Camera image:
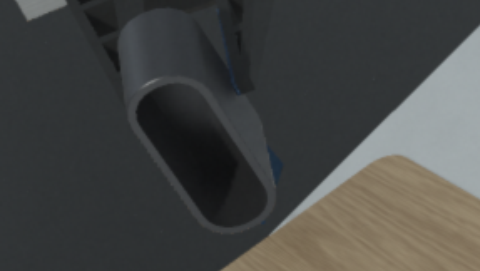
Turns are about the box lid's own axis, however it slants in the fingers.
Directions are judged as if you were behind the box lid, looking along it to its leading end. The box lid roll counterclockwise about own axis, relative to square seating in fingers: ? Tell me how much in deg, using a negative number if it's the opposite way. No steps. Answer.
-5
